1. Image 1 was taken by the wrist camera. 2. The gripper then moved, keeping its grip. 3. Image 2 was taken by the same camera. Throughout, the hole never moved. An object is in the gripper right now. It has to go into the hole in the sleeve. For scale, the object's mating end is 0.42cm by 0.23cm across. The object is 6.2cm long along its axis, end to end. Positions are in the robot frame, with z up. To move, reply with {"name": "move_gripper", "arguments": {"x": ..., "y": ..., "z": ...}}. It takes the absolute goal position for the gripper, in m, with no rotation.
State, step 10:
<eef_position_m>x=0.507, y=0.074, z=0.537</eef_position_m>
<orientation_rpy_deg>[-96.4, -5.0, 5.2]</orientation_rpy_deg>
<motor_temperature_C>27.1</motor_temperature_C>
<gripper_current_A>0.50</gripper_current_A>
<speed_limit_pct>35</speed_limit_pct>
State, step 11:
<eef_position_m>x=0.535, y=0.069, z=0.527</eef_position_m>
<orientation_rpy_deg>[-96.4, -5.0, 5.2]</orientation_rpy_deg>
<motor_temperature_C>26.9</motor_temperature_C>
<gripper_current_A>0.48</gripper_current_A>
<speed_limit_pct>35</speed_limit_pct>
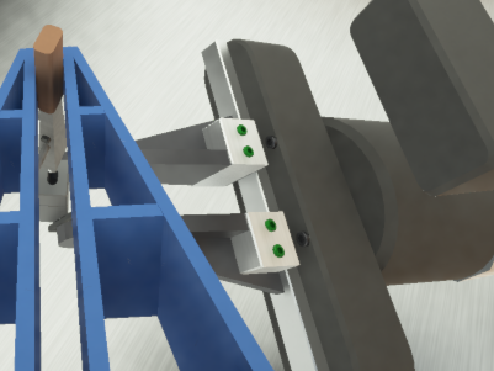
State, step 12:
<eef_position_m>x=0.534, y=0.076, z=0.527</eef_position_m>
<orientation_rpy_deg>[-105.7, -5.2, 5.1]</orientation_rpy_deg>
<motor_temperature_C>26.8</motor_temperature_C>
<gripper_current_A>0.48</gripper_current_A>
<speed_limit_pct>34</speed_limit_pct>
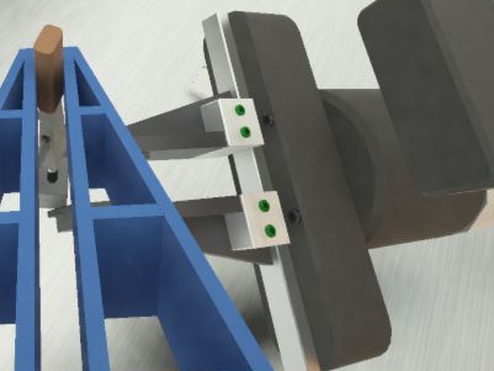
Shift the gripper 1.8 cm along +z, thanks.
{"name": "move_gripper", "arguments": {"x": 0.534, "y": 0.076, "z": 0.545}}
